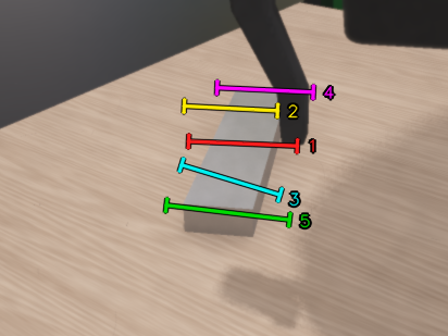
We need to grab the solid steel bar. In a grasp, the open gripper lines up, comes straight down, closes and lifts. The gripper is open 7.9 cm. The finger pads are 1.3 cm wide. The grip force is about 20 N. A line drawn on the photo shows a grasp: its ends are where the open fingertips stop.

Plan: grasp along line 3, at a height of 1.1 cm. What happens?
It swings in the fingers, since they grip too far from its center of mass.
